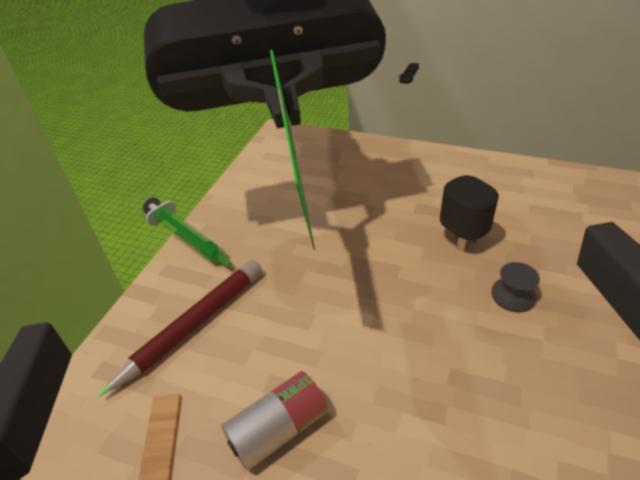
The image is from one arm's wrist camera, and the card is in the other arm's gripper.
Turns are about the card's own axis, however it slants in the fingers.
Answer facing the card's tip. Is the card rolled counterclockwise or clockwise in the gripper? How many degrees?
6.3° counterclockwise
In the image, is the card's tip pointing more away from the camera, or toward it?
toward
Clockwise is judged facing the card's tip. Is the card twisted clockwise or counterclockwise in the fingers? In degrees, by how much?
6.3° counterclockwise
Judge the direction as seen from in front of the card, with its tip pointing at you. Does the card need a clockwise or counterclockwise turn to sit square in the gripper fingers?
clockwise
